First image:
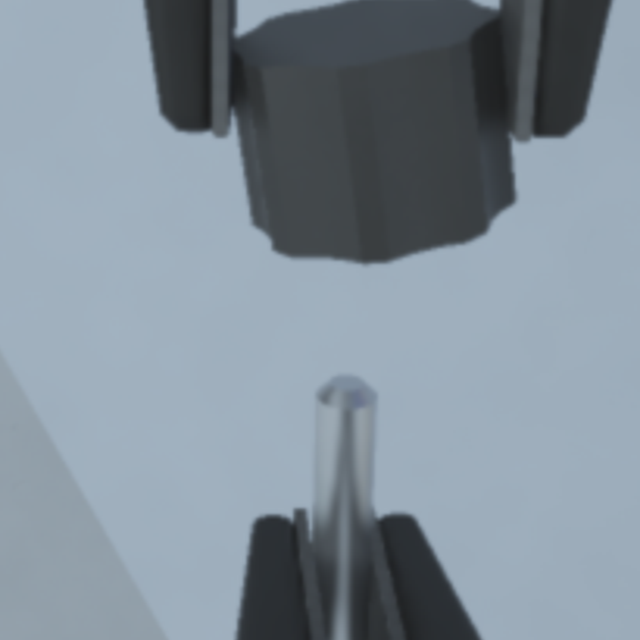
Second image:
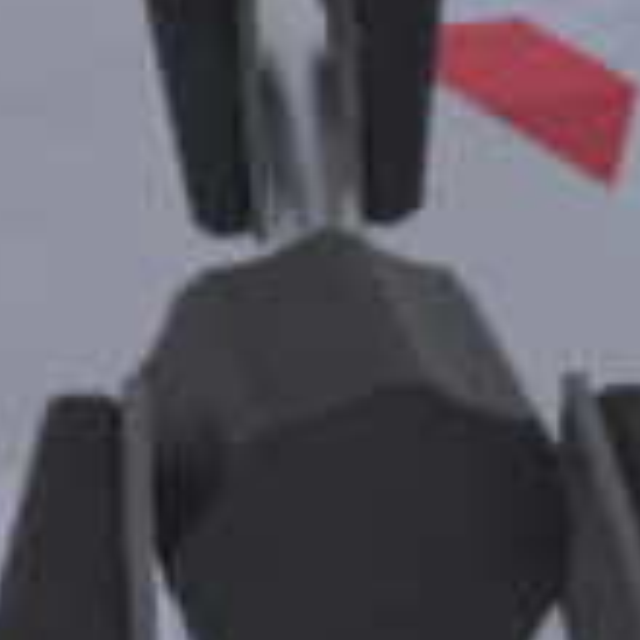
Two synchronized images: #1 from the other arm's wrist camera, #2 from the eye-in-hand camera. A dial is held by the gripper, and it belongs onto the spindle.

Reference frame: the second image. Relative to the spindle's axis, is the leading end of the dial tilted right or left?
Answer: left
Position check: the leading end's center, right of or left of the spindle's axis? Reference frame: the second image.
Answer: left
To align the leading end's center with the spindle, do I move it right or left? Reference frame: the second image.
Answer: right
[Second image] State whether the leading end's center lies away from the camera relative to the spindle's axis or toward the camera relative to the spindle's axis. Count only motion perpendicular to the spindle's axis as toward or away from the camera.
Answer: toward
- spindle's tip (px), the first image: [347, 382]
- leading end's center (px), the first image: [383, 211]
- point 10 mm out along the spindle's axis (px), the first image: [350, 289]
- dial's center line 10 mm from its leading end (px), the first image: [370, 109]
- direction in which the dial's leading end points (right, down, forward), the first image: [0.15, 0.93, 0.34]
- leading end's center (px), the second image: [308, 400]
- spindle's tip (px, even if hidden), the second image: [325, 276]
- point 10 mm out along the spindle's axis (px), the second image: [338, 355]
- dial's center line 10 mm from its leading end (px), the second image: [347, 491]
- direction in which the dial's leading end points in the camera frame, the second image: [-0.20, -0.32, 0.92]
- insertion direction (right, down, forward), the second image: [-0.05, -0.34, 0.94]
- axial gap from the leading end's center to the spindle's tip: 18.9 mm
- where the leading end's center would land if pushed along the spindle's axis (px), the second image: [287, 246]
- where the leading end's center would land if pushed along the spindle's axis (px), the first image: [375, 394]
